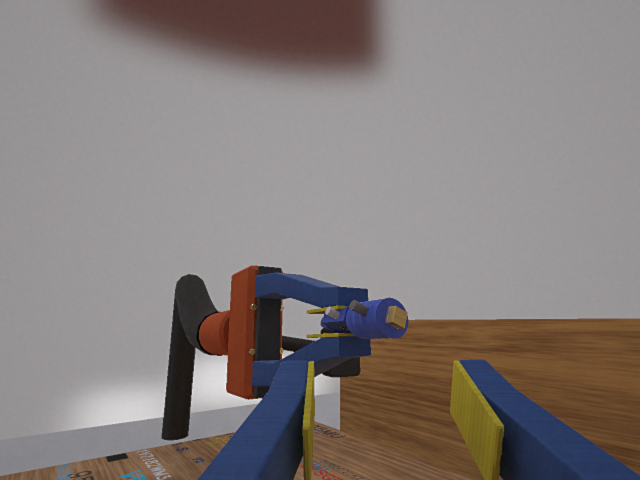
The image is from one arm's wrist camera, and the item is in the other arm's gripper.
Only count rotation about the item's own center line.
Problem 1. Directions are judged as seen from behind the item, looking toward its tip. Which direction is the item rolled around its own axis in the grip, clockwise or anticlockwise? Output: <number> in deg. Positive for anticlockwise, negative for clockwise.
21
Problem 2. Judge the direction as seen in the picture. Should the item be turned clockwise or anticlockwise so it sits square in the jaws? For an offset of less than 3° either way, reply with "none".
Anticlockwise
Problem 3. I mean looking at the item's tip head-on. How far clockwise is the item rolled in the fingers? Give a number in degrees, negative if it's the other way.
21
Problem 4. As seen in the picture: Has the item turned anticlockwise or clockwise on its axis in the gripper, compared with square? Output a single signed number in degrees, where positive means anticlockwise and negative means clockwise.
-21
